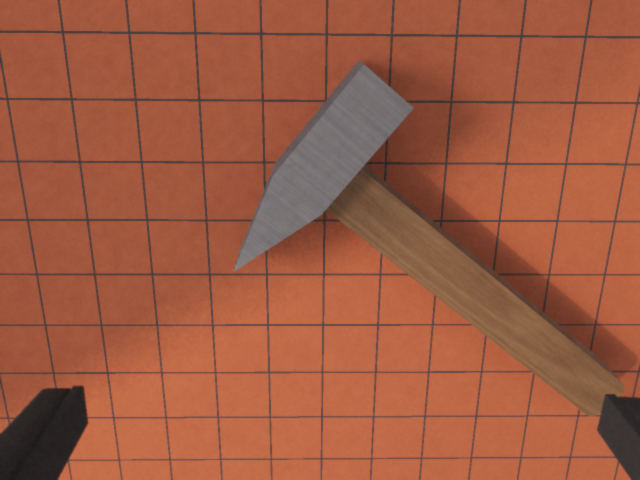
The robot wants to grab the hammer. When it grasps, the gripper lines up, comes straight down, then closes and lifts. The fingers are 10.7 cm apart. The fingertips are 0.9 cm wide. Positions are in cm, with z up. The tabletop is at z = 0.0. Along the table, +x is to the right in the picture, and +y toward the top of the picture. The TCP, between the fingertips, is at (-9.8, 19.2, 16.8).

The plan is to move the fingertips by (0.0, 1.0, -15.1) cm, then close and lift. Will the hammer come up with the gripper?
Yes

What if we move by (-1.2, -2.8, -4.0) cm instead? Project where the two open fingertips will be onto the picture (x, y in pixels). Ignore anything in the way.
(106, 404) and (480, 409)
